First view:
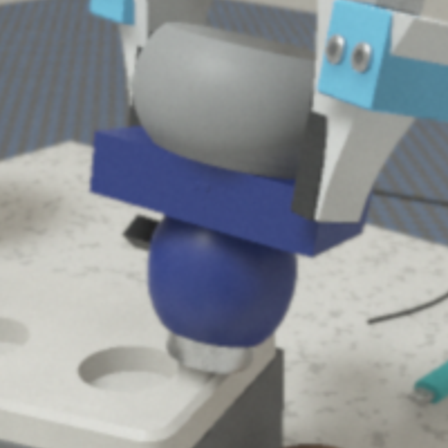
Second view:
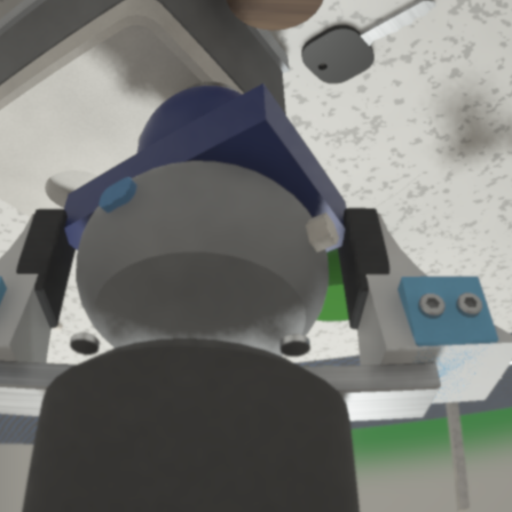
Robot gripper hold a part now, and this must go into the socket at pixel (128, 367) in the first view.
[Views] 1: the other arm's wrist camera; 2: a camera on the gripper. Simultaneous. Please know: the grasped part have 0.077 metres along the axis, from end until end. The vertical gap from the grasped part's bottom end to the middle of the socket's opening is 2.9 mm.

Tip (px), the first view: [208, 356]
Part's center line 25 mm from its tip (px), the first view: [223, 264]
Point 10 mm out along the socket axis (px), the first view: [125, 333]
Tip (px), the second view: [211, 113]
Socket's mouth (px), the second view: [178, 145]
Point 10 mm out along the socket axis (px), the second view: [176, 169]
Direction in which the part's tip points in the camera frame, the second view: [0.00, -0.74, 0.67]
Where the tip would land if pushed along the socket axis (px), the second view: [211, 106]
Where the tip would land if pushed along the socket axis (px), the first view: [209, 366]

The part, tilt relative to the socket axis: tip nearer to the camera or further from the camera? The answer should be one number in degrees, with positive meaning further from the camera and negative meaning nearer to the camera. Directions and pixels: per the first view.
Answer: -7

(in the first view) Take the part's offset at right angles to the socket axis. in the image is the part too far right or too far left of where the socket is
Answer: too far right

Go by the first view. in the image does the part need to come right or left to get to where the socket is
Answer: left

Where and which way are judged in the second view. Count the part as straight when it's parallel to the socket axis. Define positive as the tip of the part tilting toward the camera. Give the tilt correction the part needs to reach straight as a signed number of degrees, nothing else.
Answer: 13

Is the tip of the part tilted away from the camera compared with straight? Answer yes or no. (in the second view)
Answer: yes
